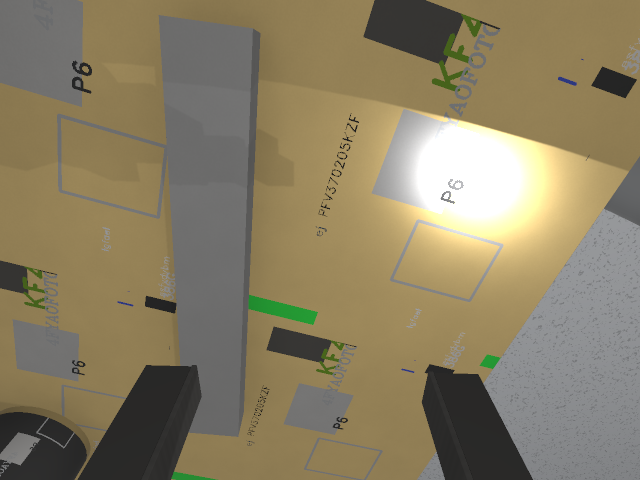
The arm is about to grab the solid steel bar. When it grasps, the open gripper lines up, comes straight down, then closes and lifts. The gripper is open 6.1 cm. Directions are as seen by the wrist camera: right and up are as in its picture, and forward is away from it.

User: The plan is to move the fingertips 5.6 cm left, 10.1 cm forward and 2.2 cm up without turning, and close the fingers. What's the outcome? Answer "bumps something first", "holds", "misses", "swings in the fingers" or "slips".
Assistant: holds

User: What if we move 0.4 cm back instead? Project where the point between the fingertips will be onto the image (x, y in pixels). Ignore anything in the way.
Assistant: (312, 389)

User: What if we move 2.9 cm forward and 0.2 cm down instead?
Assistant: (314, 356)

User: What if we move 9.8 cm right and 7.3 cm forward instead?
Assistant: (521, 321)

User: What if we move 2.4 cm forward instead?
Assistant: (314, 354)

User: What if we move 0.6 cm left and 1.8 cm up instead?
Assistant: (291, 315)

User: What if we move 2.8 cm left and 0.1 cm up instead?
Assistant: (208, 381)

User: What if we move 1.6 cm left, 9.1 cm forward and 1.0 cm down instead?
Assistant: (286, 332)
